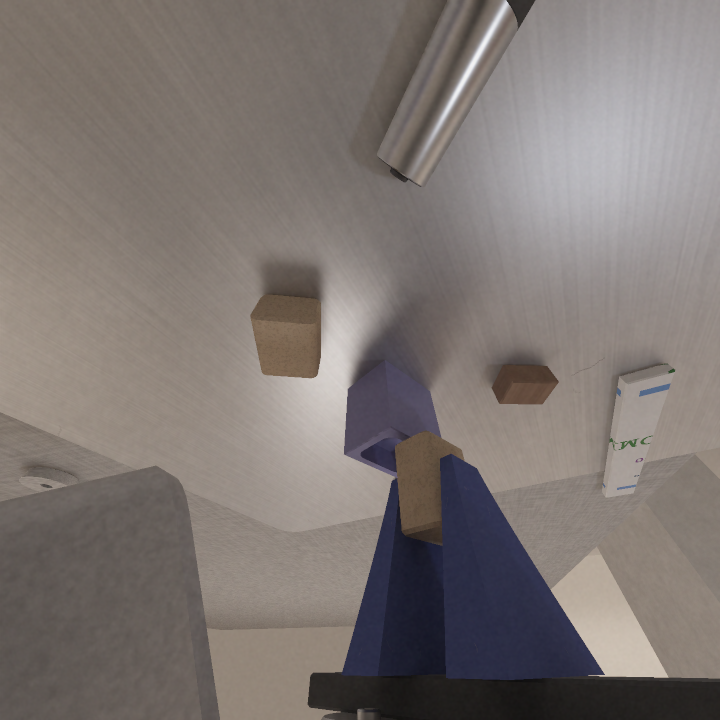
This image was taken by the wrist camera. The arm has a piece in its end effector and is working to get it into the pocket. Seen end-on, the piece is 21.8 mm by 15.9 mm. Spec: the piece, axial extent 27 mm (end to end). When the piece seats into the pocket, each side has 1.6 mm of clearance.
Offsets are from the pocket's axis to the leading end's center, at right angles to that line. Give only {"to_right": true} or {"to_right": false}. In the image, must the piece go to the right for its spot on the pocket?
{"to_right": false}

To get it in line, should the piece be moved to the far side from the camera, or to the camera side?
To the far side from the camera, 9.0 mm.

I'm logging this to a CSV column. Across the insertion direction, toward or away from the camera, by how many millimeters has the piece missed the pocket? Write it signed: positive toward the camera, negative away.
9.0

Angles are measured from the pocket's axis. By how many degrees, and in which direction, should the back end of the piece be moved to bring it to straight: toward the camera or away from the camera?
2°, toward the camera

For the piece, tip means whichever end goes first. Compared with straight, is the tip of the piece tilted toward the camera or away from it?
The tip is tilted 2° toward the camera.

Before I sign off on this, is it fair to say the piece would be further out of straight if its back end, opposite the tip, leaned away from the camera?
Yes
